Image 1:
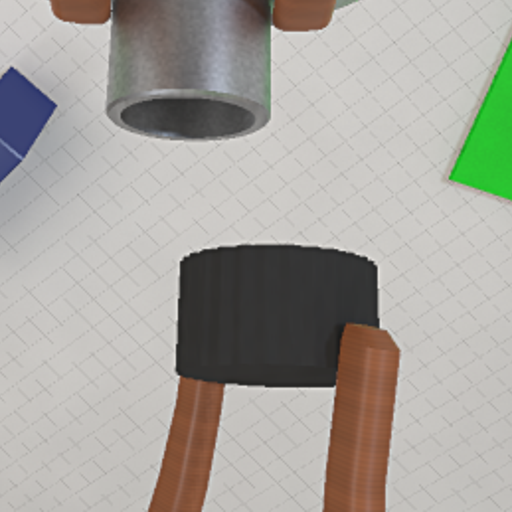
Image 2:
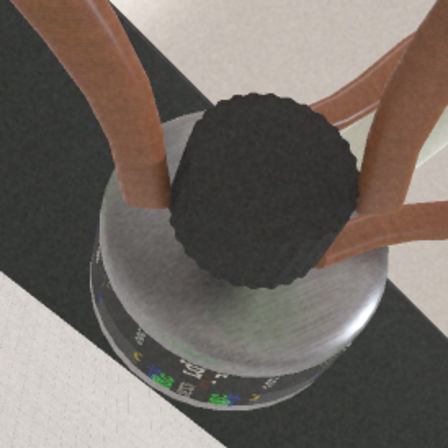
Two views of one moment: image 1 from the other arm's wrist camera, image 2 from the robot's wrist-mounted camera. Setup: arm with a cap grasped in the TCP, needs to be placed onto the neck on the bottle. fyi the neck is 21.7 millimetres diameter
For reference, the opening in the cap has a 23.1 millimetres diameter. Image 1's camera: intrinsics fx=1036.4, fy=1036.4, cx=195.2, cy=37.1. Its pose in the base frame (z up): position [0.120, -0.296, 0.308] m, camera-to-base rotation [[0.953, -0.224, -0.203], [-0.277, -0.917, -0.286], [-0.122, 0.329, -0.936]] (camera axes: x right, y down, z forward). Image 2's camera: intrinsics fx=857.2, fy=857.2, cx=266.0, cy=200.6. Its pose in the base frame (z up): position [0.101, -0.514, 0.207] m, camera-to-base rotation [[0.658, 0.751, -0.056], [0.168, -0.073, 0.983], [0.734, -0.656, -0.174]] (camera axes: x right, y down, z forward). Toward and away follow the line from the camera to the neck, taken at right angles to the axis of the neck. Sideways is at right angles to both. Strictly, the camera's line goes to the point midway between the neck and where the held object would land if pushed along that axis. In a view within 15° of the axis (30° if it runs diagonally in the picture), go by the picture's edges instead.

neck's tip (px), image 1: (187, 118)
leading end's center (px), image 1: (277, 266)
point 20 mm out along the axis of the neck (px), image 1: (182, 273)
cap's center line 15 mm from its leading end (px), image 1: (277, 375)
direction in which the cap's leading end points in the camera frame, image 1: [0.04, -0.91, 0.41]
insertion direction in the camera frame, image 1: [0.03, -0.93, 0.37]
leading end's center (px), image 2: (250, 214)
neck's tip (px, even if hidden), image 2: (283, 164)
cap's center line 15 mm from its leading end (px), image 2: (275, 165)
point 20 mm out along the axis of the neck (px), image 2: (313, 104)
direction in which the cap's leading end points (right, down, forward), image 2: [-0.28, 0.52, 0.81]
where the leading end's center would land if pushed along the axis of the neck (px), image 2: (230, 255)
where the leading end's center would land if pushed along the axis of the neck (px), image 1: (277, 161)

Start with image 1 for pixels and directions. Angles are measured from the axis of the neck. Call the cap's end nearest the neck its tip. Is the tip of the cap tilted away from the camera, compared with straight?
Yes

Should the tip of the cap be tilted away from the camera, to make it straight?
No

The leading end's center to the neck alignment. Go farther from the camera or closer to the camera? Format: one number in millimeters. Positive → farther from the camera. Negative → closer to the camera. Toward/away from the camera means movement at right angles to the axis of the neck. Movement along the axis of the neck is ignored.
-20

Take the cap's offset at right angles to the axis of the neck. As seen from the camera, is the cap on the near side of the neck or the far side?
far
